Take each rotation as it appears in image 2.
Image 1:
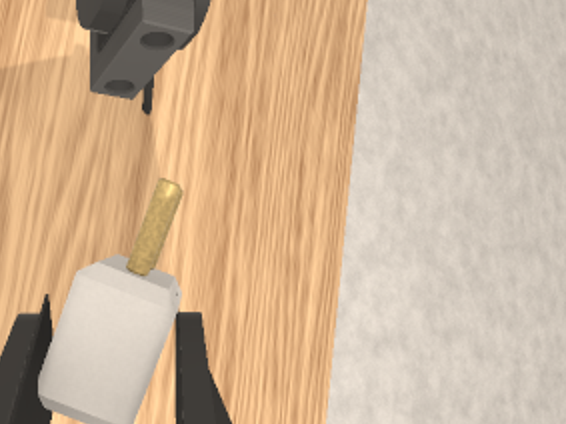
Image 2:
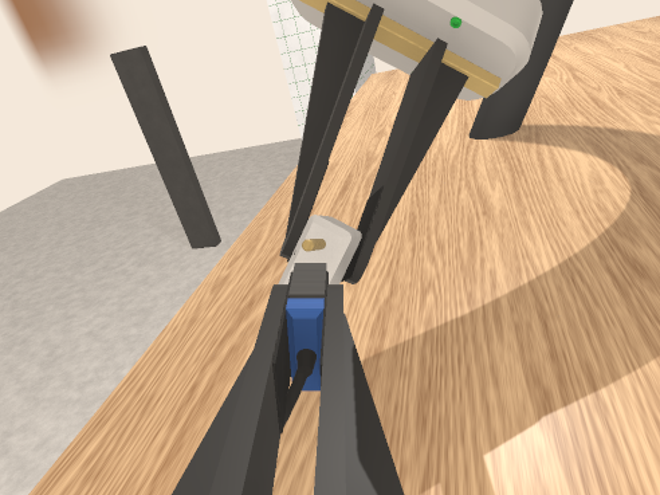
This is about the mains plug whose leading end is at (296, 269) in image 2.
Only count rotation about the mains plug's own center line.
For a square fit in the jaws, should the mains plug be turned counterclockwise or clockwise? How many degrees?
3.2 degrees counterclockwise
